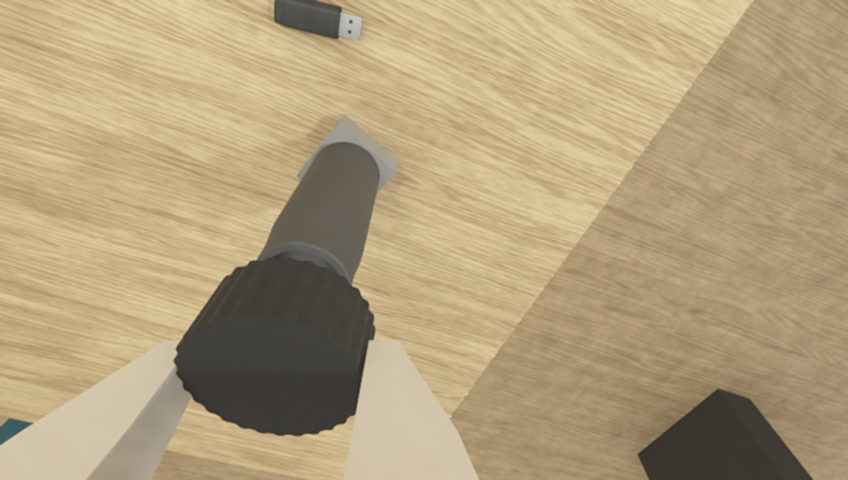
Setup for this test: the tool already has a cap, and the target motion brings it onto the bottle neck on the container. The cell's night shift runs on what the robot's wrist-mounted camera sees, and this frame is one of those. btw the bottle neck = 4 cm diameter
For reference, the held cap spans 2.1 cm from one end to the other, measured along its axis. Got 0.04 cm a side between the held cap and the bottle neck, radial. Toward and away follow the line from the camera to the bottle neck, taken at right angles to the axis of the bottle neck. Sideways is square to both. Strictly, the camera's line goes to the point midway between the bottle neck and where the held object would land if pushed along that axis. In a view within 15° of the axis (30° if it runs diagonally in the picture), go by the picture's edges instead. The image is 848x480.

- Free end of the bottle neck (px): (301, 283)
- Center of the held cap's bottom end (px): (296, 321)
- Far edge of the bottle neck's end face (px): (289, 315)
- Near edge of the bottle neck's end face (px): (315, 248)
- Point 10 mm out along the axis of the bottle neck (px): (295, 299)
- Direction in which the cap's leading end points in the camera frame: [0.03, -0.55, 0.84]
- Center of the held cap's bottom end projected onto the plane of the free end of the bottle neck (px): (326, 240)
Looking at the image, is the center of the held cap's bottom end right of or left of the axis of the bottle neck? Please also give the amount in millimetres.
Right, 2.8 mm
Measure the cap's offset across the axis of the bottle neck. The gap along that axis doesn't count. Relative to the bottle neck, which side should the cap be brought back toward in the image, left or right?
Left
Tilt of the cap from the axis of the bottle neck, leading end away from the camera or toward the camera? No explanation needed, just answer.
Toward
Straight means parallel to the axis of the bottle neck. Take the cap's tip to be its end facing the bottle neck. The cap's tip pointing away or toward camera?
toward
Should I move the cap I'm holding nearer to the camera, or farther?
I should move it farther.
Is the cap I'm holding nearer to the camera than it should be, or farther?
It's nearer than it should be.
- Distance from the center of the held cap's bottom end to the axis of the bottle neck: 24.8 mm
